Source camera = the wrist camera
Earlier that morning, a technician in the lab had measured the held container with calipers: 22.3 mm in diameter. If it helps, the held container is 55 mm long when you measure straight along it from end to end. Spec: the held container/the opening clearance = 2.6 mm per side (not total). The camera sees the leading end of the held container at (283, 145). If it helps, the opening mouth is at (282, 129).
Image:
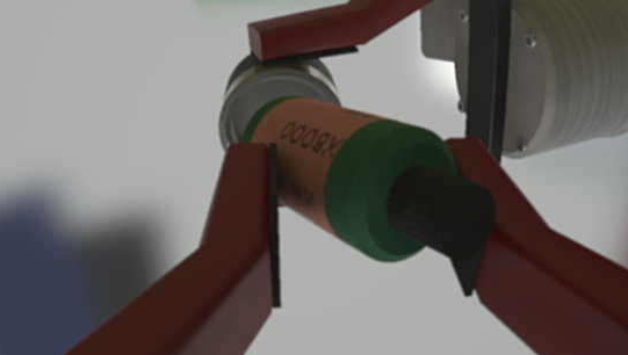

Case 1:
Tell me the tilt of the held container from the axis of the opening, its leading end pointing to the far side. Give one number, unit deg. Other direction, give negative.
12

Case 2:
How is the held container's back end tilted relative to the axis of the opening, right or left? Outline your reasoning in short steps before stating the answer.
Leading end at (283, 145)
50 mm back along its center line: (443, 212)
If it were straight, that would be at (290, 297)
The difference has a component of 157.6 px right
At about 6.97 px/mm, that's 157.6 / 6.97 = 22.6 mm
Its back end leans asin(22.6 / 50) = 27° that way, so its leading end points left
=> Right

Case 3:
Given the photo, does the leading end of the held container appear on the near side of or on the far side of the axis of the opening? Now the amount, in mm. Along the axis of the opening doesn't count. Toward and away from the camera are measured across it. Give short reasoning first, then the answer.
Leading end at (283, 145), opening at (282, 129)
Gap along the axis ≈ 24.7 mm
Pushed straight in, it lands at (282, 104)
Its miss has a component of 25.3 px to the near side
Scale that way ≈ 3.51 px/mm
Offset = 25.3 / 3.51 = 7.2 mm
=> 7.2 mm to the near side
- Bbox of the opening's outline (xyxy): [230, 80, 333, 175]
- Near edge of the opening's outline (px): (280, 80)
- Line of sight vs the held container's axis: 30°
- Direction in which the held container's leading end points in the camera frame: [-0.46, -0.21, 0.86]
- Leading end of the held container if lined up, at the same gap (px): (284, 174)
